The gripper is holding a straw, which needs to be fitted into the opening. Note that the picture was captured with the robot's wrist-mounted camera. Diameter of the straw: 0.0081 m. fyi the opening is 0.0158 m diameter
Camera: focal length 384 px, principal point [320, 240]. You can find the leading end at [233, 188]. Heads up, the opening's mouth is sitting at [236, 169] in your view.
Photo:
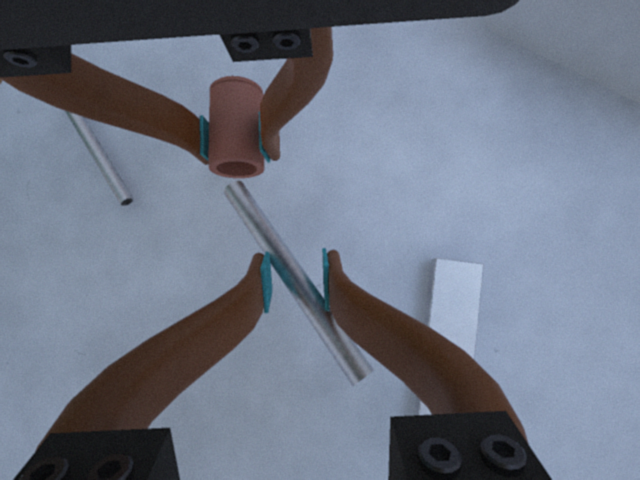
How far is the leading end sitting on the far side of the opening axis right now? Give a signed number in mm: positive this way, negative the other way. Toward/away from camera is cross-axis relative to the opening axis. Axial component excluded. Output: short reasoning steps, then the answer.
Leading end at [233, 188], opening at [236, 169]
Gap along the axis ≈ 10.5 mm
Pushed straight in, it lands at [233, 161]
Its miss has a component of 7.5 px towards the camera
Scale that way ≈ 0.98 px/mm
Offset = 7.5 / 0.98 = 7.7 mm
=> -7.7
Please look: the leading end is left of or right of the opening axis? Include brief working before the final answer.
Leading end at [233, 188], opening at [236, 169]
Gap along the axis ≈ 10.5 mm
Pushed straight in, it lands at [233, 161]
Its miss has a component of 3.3 px left
Scale that way ≈ 2.68 px/mm
Offset = 3.3 / 2.68 = 1.2 mm
=> left
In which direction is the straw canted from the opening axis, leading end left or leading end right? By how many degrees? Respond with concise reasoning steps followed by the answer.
Leading end at [233, 188]
50 mm back along its center line: [308, 298]
If it were straight, that would be at [233, 327]
The difference has a component of 71.8 px right
At about 3.01 px/mm, that's 71.8 / 3.01 = 23.9 mm
Its tail end leans asin(23.9 / 50) = 29° that way, so its leading end points left
=> left, 29 deg
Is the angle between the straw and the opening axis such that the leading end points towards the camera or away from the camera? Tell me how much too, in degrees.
away, 19 deg
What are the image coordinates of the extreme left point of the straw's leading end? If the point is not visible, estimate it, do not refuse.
[223, 192]
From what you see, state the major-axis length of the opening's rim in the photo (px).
41 px
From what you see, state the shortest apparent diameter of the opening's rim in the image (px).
15 px
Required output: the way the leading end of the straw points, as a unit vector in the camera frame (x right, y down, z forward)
[-0.56, -0.76, 0.33]
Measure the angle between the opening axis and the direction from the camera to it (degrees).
69 deg
